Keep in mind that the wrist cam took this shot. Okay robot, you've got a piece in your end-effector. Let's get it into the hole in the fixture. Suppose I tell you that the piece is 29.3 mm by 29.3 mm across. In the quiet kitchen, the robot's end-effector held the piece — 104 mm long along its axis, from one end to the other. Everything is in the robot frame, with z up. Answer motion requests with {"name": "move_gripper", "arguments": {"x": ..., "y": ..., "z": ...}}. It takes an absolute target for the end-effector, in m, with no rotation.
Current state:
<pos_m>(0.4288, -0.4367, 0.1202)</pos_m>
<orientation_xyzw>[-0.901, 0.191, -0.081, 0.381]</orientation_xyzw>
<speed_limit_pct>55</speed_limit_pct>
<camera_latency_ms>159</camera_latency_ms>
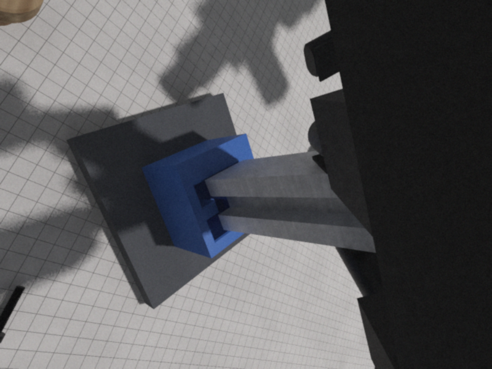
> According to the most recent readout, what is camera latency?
159 ms
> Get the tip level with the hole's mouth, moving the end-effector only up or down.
{"name": "move_gripper", "arguments": {"x": 0.4288, "y": -0.4367, "z": 0.1165}}
